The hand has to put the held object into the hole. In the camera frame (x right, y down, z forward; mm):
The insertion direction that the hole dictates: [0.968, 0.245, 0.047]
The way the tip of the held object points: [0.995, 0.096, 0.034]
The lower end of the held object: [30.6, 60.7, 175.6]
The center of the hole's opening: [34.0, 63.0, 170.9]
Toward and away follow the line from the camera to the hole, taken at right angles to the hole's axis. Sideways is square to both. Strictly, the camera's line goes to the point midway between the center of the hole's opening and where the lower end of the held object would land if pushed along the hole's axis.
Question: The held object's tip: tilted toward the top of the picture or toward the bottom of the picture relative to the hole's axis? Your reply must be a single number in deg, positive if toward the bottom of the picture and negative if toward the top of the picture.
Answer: -8
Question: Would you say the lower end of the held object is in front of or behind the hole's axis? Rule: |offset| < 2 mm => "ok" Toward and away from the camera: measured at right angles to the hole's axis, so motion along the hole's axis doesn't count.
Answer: behind
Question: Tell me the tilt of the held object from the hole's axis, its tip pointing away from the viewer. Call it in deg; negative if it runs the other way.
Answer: -3
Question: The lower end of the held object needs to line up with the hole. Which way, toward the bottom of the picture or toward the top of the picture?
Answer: down
